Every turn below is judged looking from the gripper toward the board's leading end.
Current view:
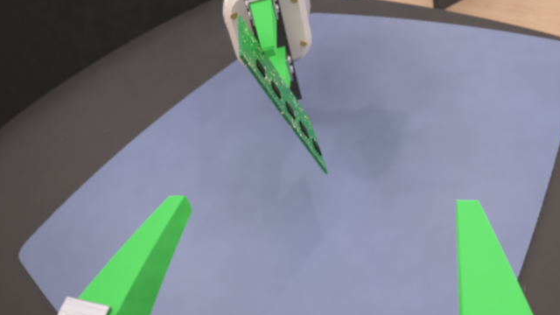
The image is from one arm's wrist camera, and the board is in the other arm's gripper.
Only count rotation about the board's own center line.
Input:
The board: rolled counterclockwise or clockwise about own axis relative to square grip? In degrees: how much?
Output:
Clockwise, 17°
